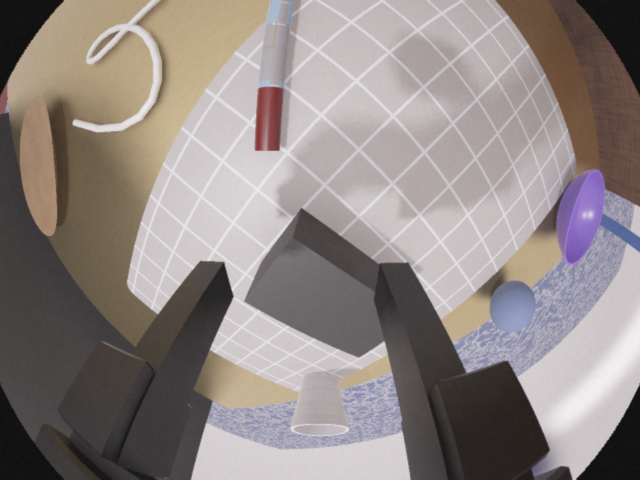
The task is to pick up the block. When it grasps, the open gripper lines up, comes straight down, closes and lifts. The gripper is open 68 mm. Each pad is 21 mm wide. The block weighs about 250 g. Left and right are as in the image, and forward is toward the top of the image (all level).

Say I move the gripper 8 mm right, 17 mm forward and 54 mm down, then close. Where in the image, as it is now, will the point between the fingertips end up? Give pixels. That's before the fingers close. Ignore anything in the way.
[319, 206]

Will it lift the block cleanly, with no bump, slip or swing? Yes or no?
No

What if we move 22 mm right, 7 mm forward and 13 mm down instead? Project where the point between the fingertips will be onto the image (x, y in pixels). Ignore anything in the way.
[348, 254]

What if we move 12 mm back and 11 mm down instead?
[303, 288]

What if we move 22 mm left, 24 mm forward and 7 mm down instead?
[249, 226]

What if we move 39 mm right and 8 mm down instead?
[383, 272]

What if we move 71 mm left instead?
[170, 274]

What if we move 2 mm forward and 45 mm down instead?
[307, 235]

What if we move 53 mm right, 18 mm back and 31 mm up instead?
[426, 356]
